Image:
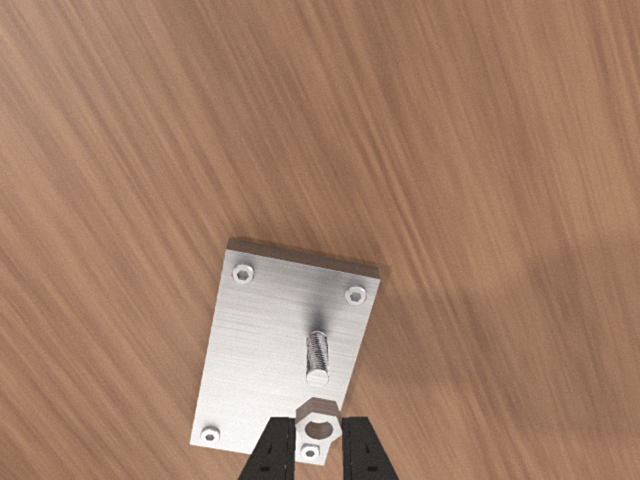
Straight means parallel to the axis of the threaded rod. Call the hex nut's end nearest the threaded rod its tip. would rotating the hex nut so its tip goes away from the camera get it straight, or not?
yes
